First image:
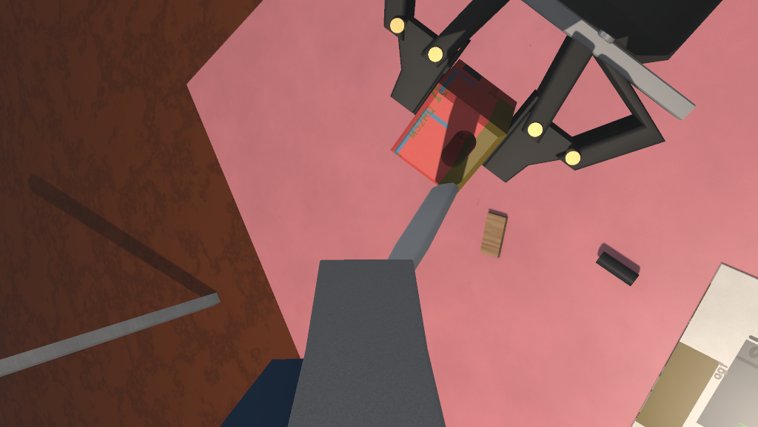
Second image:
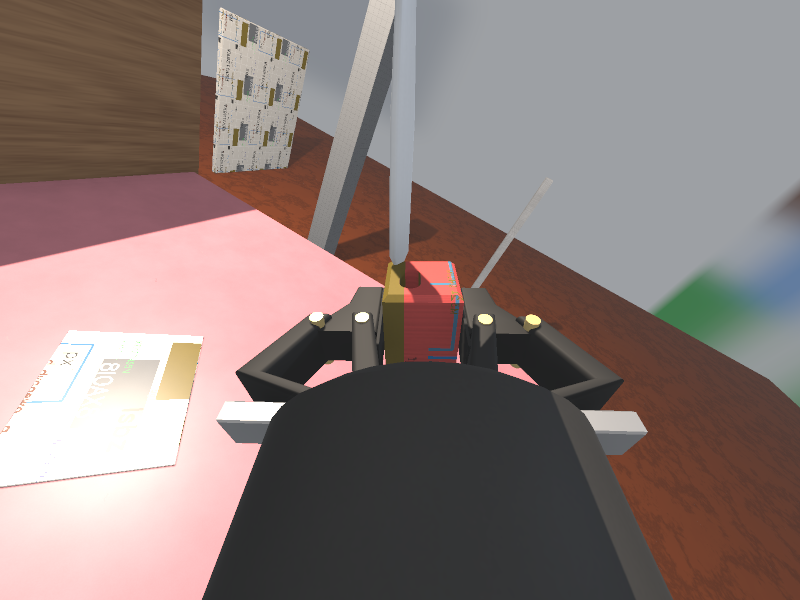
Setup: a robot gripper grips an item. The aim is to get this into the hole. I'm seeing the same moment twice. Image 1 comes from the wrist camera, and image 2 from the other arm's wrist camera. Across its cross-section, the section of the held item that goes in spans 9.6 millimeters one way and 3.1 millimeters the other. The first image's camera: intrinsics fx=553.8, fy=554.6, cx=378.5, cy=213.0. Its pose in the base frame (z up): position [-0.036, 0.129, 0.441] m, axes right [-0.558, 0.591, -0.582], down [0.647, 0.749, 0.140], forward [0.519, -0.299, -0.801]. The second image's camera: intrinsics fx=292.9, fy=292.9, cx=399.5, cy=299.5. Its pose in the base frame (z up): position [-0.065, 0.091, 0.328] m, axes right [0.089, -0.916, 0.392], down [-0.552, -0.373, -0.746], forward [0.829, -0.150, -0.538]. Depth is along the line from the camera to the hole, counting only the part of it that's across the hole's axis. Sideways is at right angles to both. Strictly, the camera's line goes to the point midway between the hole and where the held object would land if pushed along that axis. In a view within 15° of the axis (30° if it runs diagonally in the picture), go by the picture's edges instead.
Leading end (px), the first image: (447, 186)
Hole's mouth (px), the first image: (458, 149)
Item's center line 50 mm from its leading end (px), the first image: (410, 248)
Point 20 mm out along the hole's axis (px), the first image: (446, 171)
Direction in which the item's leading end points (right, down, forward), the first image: [0.30, -0.37, 0.88]
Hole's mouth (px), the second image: (410, 278)
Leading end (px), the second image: (398, 262)
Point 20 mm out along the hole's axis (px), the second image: (410, 225)
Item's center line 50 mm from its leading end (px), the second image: (402, 117)
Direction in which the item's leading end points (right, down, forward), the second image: [-0.03, 0.80, 0.60]
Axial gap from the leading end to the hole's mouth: 0 mm
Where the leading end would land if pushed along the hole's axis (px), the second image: (398, 262)
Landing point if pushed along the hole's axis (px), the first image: (447, 185)
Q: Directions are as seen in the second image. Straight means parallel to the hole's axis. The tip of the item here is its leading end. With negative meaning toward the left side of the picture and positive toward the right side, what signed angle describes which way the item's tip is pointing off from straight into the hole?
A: -2°
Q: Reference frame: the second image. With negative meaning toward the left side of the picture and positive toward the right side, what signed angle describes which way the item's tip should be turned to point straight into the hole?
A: +2°
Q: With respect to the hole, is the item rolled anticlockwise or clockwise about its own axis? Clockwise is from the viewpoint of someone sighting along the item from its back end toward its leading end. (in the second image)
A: Clockwise
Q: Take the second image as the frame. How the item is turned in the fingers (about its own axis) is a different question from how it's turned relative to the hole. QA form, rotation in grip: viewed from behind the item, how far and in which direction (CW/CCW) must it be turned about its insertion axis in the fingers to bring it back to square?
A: 16° CW
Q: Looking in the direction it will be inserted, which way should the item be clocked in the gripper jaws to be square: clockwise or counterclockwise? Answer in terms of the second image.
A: Clockwise
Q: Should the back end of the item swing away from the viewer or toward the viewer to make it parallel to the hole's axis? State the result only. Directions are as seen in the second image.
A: Away
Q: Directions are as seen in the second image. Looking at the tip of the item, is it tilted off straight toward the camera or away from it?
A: Away
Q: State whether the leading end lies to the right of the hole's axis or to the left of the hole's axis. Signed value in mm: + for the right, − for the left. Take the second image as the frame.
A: -4
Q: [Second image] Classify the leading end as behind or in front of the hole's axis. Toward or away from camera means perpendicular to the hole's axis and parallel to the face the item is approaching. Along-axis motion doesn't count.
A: Behind
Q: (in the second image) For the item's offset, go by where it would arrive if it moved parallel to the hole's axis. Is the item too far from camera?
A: Yes
